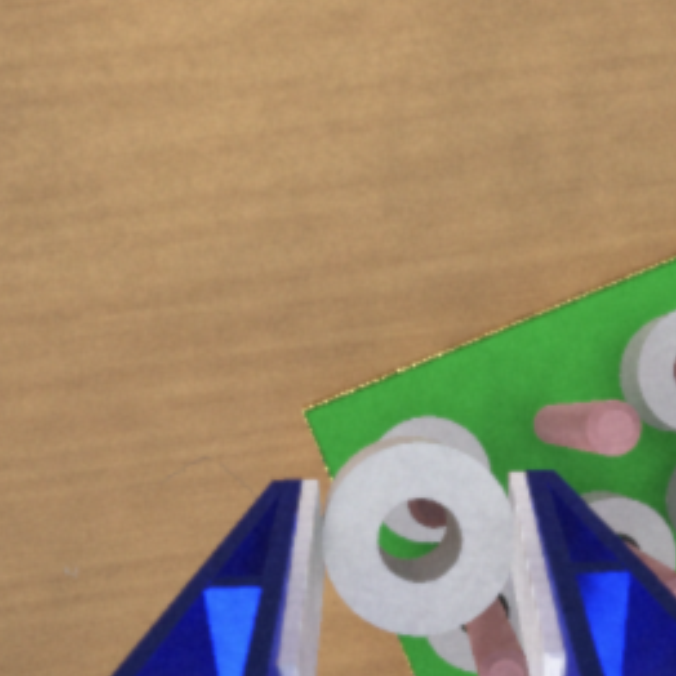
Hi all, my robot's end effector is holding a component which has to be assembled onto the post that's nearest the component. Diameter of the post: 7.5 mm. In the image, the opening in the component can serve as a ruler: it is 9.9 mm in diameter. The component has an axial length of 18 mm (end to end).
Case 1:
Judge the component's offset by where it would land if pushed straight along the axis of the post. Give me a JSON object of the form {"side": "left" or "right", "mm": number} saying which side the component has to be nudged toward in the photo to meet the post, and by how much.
{"side": "right", "mm": 3.5}

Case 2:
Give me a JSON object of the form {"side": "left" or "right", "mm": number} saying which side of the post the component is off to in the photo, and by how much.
{"side": "left", "mm": 3.5}

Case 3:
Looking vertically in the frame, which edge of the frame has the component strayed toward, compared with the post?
The bottom edge

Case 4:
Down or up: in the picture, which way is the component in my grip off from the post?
down

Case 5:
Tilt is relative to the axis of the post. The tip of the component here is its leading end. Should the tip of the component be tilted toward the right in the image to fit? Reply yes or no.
yes

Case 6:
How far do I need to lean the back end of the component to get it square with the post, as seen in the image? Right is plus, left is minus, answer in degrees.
-4°

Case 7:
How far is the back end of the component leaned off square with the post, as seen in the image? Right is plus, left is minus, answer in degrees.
4°
